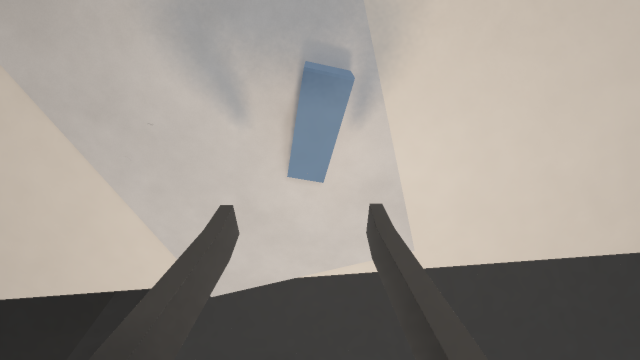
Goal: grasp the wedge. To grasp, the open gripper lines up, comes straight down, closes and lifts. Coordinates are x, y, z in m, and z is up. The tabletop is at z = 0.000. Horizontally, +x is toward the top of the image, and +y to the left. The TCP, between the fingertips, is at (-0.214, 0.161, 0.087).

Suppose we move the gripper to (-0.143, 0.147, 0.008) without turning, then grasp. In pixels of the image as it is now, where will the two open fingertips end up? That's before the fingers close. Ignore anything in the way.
(269, 66) and (378, 65)

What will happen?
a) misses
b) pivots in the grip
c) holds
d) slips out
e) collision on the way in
c

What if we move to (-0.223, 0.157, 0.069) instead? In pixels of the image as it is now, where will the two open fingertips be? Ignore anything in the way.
(252, 212) and (368, 211)

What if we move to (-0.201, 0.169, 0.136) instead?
(178, 277) and (371, 275)

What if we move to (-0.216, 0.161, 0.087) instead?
(237, 223) and (367, 221)
